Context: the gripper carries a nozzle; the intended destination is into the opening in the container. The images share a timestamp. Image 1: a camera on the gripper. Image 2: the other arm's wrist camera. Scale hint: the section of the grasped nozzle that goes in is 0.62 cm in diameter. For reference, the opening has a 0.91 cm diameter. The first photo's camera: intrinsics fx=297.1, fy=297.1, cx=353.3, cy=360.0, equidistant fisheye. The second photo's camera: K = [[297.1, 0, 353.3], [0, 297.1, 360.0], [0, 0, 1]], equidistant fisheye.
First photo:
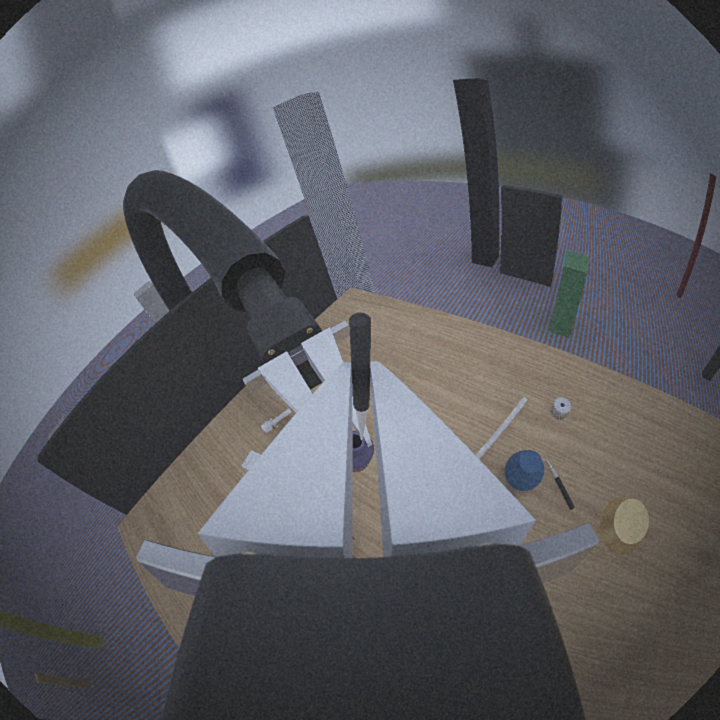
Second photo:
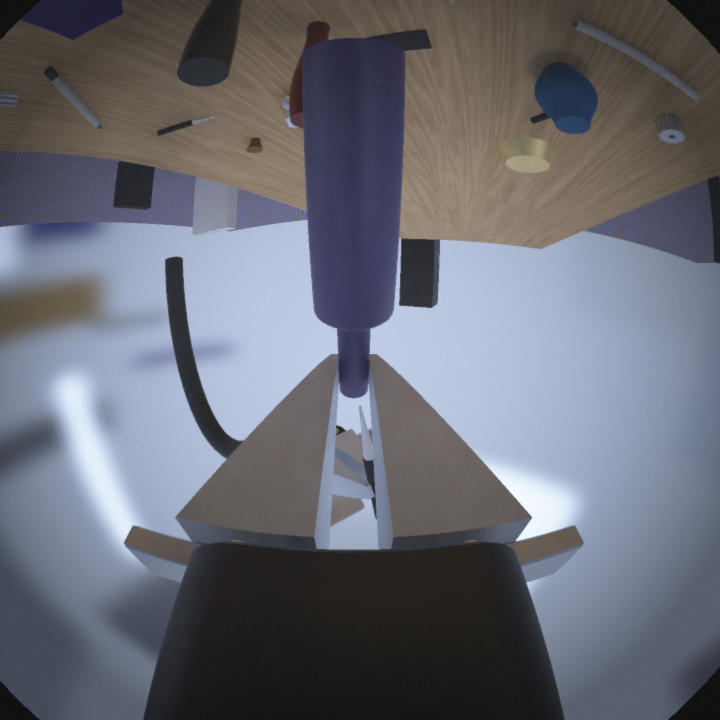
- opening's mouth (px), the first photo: (354, 441)
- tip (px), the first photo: (361, 439)
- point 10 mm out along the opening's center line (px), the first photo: (354, 438)
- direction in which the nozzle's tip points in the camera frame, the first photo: [0.03, 0.70, 0.72]
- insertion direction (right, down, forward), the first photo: [0.01, 0.41, 0.91]
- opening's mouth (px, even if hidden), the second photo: (353, 388)
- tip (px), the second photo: (359, 406)
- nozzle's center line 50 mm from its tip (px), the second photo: (373, 478)
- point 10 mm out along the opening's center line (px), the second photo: (353, 403)
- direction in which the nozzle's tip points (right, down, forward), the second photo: [-0.17, -0.92, -0.36]
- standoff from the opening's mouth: 15 mm
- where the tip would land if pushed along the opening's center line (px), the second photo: (360, 383)
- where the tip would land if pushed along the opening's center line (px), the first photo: (361, 442)

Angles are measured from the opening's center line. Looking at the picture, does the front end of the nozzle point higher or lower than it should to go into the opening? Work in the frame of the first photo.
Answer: lower

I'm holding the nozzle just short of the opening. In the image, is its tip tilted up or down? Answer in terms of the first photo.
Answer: Down

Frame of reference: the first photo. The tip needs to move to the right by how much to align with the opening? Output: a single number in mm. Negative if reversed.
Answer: -4

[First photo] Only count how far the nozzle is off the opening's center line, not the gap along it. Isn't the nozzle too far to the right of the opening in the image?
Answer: Yes

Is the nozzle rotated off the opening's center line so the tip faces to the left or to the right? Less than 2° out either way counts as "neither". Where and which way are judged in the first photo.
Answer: neither

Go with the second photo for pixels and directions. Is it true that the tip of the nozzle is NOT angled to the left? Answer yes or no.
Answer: no

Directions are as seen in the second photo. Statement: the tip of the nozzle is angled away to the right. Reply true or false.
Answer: false
